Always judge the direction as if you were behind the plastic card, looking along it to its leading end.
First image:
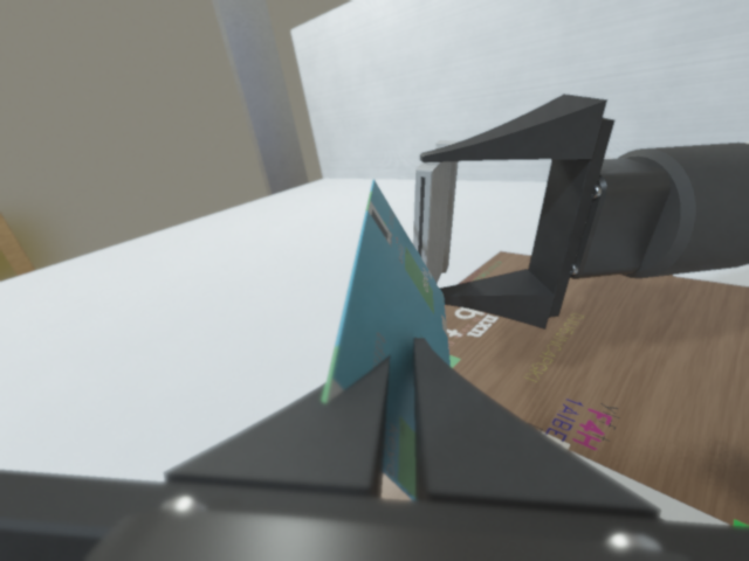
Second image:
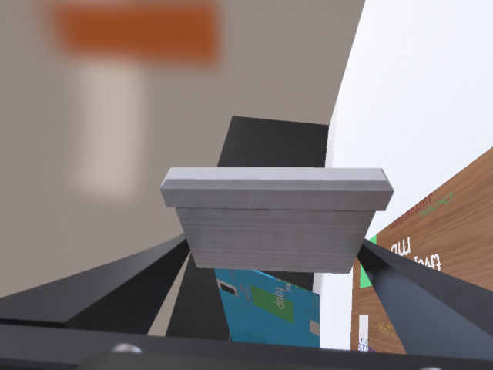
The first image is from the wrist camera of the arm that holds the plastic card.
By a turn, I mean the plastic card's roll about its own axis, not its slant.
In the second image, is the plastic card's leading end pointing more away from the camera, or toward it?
Toward

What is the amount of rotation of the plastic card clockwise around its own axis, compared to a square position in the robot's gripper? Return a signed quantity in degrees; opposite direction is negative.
-29

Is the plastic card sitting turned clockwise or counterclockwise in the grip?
Counterclockwise
